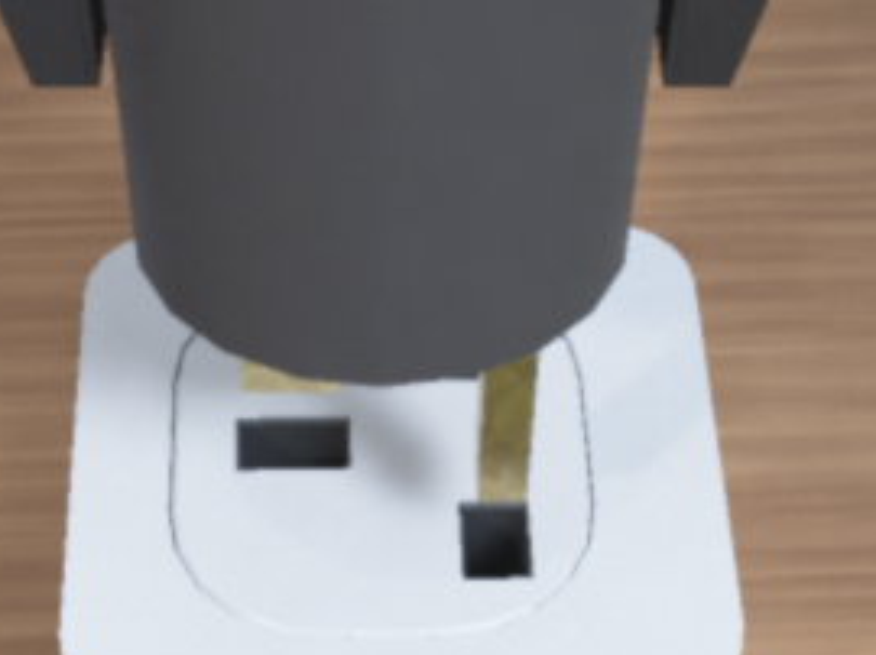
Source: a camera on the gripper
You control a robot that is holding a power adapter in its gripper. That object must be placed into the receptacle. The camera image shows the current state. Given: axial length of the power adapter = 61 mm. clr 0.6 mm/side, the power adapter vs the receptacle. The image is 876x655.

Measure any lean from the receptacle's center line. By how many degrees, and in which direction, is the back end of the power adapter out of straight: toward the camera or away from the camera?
4°, away from the camera
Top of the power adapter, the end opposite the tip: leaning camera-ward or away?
Away
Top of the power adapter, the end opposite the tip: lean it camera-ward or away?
Camera-ward
